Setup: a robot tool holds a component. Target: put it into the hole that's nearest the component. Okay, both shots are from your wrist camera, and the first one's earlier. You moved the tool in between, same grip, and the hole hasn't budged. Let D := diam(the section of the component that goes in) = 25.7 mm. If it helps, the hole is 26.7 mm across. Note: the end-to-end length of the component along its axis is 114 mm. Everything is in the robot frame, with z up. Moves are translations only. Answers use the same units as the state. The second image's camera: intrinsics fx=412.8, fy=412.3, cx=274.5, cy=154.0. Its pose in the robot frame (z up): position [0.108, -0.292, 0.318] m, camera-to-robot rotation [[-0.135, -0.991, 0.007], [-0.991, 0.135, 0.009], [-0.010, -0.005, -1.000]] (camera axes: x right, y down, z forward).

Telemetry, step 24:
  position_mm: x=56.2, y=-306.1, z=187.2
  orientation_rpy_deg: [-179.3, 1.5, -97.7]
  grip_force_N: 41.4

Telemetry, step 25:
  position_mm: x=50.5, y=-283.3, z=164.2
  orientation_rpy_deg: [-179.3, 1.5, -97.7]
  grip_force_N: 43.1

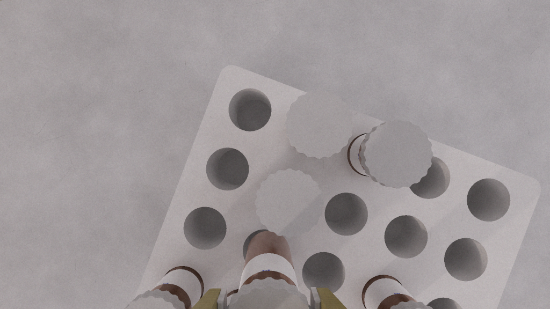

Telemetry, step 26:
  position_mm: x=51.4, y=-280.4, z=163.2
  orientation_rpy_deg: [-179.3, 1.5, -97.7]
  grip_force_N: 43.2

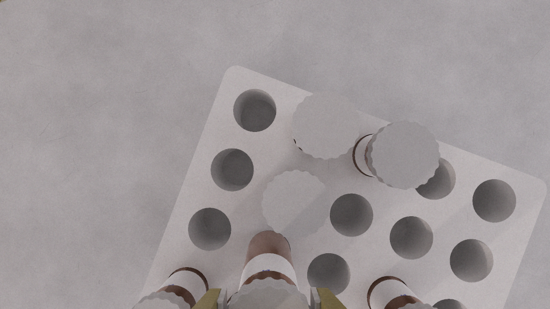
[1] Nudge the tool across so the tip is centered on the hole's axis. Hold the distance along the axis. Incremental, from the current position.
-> x=-1.3, y=0.0, z=0.0
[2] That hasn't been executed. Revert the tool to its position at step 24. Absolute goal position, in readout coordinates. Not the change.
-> x=56.2, y=-306.1, z=187.2
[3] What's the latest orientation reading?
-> [-179.3, 1.5, -97.7]
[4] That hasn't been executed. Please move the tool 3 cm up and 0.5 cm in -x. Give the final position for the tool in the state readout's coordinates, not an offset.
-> x=46.4, y=-280.4, z=193.2
